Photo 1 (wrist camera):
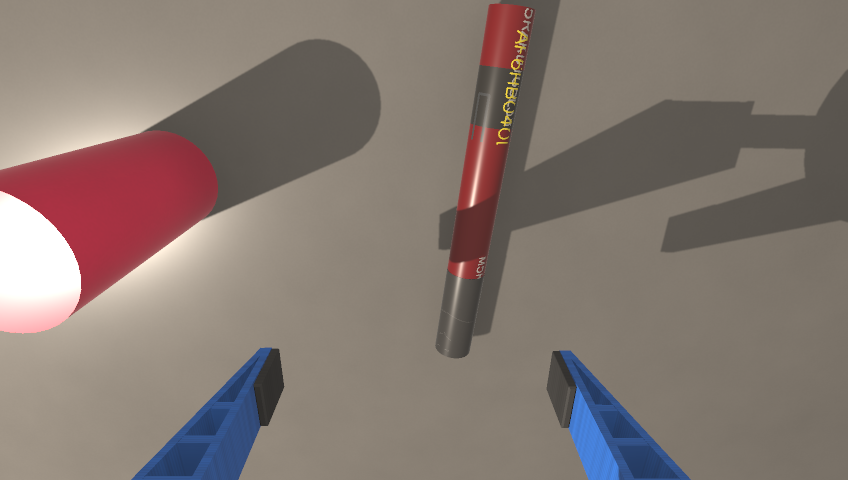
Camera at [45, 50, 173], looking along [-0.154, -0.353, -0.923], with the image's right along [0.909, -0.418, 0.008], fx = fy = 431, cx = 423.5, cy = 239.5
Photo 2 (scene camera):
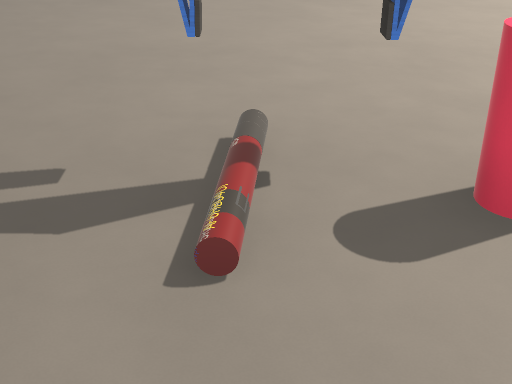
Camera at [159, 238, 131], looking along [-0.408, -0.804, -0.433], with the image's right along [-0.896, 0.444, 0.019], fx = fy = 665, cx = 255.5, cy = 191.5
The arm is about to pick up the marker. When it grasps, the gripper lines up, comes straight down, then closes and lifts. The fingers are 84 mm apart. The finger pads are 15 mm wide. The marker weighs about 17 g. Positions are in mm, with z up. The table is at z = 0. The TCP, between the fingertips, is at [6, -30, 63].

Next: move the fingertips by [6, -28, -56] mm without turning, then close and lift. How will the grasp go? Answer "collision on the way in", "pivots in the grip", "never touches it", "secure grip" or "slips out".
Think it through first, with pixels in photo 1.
Open fingertips: [363, 326] and [547, 328]
Their height above the table: 7 mm
Way in: clear.
The fingers overlap it by 9 mm from their tips.
Width at the pads: 17 mm
Once gripped, the pads press on it head-on.
Weight: about 17 g
Center of mass: [477, 204], 60 mm horizontally from the middle of where it's gripped
The pads can hold that.
Answer: secure grip
